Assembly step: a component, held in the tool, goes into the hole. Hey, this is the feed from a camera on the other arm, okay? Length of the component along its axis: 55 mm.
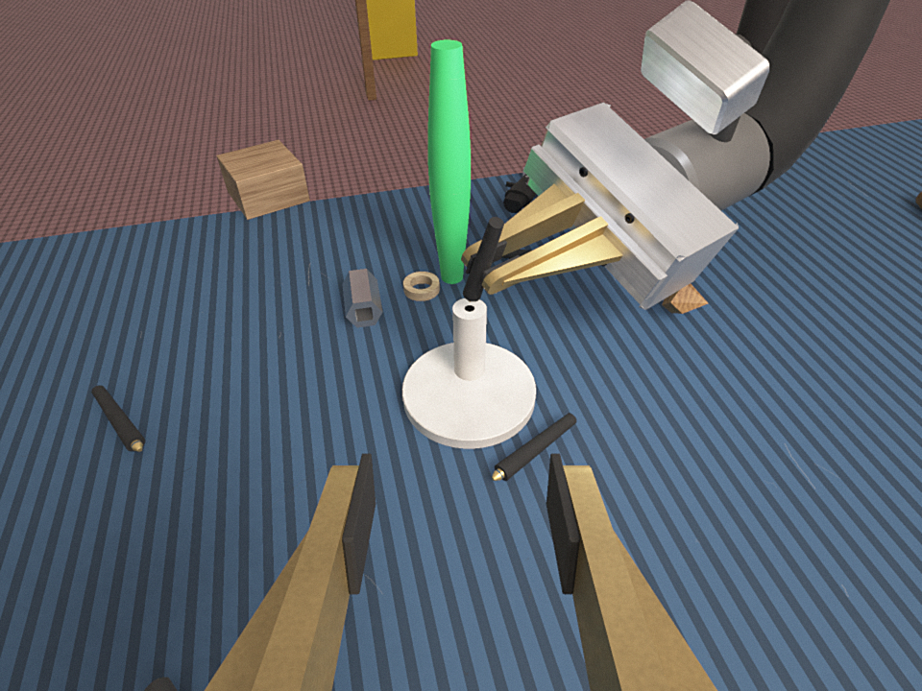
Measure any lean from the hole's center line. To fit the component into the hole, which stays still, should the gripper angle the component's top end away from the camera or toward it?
Angle the top end 14.5 degrees away from the camera.
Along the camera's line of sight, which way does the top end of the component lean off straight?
Toward the camera
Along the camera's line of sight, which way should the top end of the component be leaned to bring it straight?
Away from the camera
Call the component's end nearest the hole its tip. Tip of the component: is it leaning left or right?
Left.
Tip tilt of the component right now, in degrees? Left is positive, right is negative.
+11.5°
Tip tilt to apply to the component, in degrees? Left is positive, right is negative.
-11.5°
